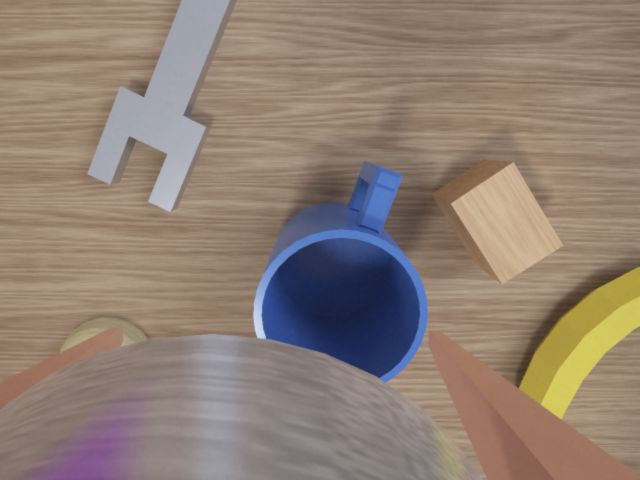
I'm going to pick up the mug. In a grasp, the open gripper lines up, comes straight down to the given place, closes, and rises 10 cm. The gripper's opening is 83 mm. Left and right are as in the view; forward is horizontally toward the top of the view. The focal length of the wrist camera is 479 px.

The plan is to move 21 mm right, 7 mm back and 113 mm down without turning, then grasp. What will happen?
It's held firmly, and lifts cleanly.
